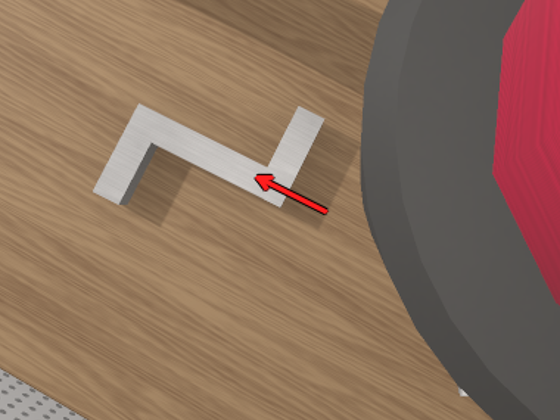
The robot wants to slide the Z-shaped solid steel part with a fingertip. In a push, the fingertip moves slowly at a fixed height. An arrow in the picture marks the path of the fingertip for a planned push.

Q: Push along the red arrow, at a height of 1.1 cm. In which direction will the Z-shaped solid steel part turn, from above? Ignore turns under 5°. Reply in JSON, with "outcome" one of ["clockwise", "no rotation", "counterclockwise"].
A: {"outcome": "no rotation"}
